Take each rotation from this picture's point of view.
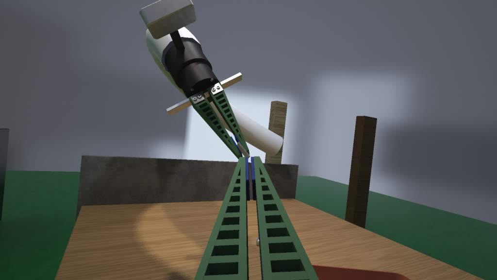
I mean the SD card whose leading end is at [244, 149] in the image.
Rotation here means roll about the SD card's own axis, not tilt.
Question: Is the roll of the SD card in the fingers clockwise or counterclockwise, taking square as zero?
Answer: counterclockwise
